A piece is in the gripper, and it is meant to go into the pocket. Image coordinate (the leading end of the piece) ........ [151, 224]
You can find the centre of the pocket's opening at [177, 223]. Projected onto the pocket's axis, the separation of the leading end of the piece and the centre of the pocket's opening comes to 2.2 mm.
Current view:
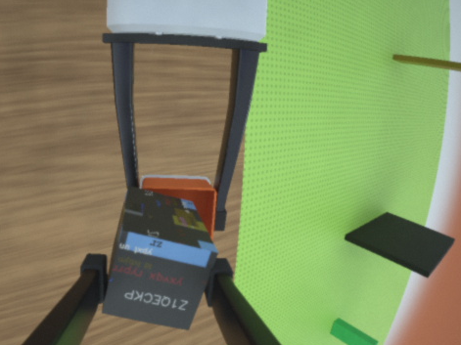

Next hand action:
Swing the piece's rear end 2° to the near side, pivoting on its leading end. Roll it 13° counterclockwise, as seen from its rear end. Shift the piece 16.8 mm right and 2.6 mm to the far side. Then guide it straight in.
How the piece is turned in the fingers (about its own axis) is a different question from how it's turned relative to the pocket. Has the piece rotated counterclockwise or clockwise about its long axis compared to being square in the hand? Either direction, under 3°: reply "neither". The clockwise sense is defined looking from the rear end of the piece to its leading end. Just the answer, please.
clockwise
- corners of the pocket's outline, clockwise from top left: [143, 188], [214, 190], [209, 256], [141, 255]
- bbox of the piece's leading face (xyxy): [112, 185, 192, 259]
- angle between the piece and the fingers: 5°
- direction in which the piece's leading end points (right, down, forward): [-0.04, -0.32, 0.95]
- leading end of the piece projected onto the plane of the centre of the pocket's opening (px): [151, 222]
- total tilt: 3°
